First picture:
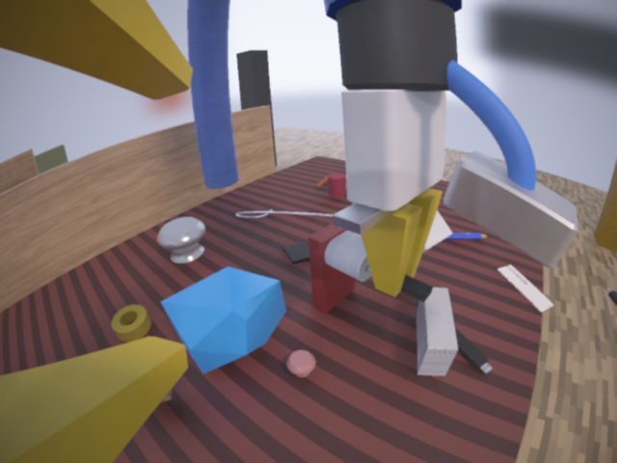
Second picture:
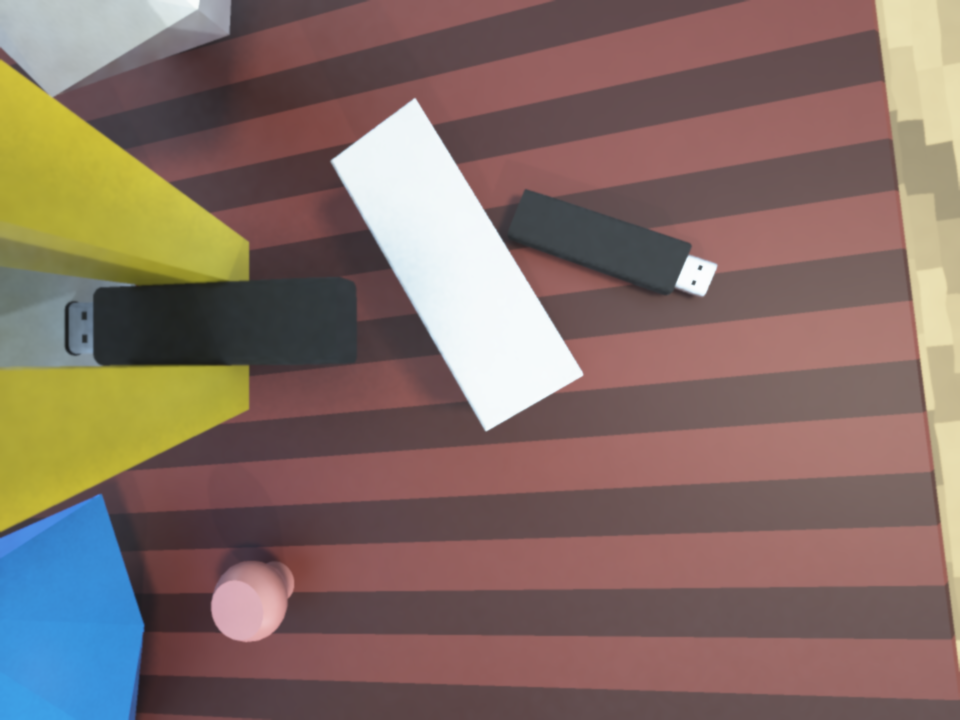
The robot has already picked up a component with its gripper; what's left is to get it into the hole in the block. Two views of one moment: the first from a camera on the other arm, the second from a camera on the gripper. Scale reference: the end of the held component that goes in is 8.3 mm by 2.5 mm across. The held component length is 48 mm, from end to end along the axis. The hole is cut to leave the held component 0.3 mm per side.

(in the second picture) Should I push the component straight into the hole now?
Yes. It's lined up and straight, so guide it straight in.
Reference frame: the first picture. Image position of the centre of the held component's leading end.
[369, 267]
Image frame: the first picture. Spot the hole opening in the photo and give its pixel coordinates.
[368, 267]
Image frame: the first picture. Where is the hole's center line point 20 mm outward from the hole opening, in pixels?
[392, 278]
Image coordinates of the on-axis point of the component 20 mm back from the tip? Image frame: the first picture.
[392, 278]
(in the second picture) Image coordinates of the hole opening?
[74, 328]
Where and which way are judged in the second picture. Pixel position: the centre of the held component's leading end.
[75, 328]
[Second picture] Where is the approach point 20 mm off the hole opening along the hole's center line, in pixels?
[179, 326]
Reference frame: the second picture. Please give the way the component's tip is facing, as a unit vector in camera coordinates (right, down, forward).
[-0.98, 0.01, 0.20]
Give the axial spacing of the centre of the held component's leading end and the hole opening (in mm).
0
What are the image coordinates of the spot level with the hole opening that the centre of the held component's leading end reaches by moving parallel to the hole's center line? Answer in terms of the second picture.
[74, 328]
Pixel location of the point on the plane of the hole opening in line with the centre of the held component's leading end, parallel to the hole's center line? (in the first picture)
[368, 267]
